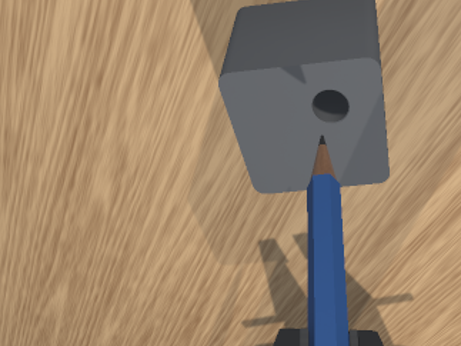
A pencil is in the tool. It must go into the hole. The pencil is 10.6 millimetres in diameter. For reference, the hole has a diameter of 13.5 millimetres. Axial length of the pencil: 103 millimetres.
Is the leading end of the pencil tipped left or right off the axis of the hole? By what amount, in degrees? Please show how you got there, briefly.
Leading end at (322, 136)
50 mm back along its center line: (325, 244)
If it were straight, that would be at (317, 241)
The difference has a component of 8.1 px right
At about 3.48 px/mm, that's 8.1 / 3.48 = 2.3 mm
Its back end leans asin(2.3 / 50) = 3° that way, so its leading end points left
Final answer: left, 3 deg
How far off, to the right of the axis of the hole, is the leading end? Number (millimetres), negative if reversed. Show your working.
Leading end at (322, 136), hole at (330, 107)
Gap along the axis ≈ 19.4 mm
Pushed straight in, it lands at (323, 104)
Its miss has a component of 6.8 px left
Scale that way ≈ 2.73 px/mm
Offset = 6.8 / 2.73 = 2.5 mm
Final answer: -2.5
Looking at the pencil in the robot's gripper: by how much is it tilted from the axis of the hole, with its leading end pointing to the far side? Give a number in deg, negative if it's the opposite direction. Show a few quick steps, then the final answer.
If it were straight, the pencil would be seen about 36° from end-on
It's seen about 37° from end-on
Its back end leans 37 - 36 = 1° to the far side, so its leading end points to the near side
Final answer: -1
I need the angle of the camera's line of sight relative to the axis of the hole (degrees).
33 deg
